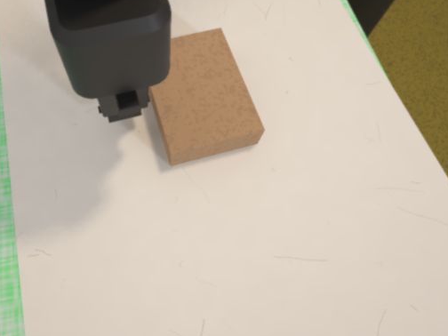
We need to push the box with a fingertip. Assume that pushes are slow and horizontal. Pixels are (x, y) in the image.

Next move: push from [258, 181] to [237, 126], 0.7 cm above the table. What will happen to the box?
It slides, and turns counterclockwise by about 5° (seen from above).
